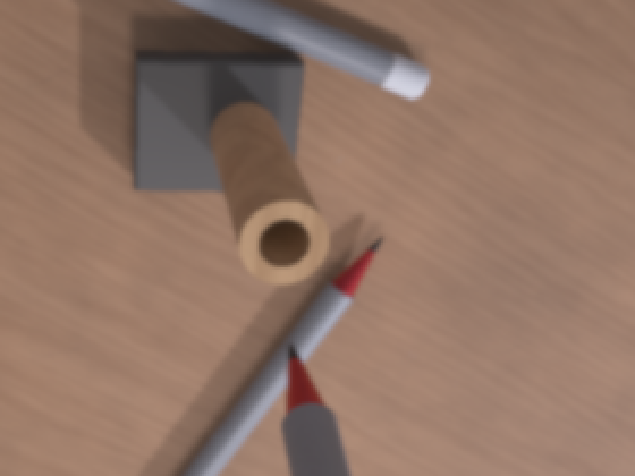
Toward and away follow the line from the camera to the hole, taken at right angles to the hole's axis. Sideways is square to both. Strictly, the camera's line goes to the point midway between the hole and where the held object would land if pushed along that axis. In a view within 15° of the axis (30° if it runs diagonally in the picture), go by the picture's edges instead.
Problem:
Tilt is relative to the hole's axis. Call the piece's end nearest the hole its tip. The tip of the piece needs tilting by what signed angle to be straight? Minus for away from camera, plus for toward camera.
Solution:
-11°

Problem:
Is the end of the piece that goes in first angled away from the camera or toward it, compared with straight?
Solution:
toward

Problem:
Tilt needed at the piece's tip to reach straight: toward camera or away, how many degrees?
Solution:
Away, 11°

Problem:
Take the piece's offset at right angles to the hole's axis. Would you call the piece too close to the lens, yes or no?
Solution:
No

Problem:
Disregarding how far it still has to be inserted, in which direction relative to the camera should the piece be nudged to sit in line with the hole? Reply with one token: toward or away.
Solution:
toward

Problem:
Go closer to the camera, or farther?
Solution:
Closer.

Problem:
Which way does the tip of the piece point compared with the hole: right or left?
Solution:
Right

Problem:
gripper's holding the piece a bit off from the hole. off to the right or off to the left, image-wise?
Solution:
to the left
